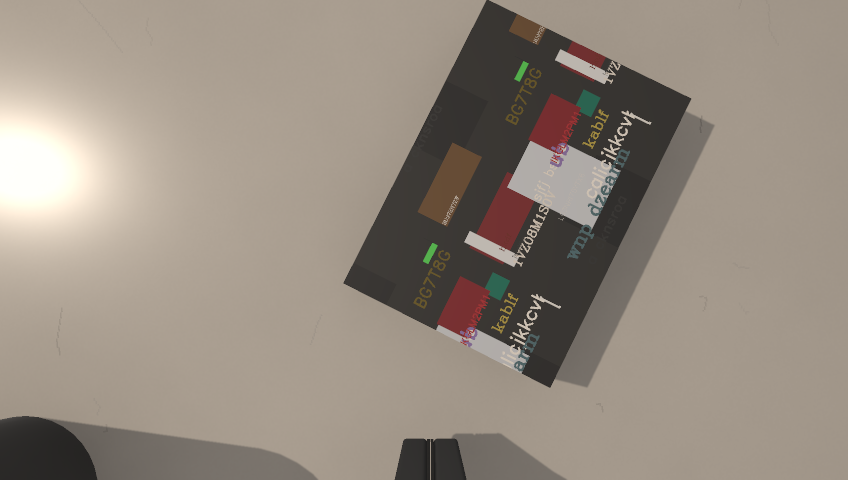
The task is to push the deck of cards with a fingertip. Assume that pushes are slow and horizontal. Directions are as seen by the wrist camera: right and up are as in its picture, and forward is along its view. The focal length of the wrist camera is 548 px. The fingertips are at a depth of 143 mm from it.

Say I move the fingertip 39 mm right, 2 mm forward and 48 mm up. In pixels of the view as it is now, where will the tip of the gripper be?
[578, 287]

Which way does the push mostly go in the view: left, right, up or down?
up

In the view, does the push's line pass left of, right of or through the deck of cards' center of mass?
Right of it

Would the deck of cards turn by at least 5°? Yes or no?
Yes
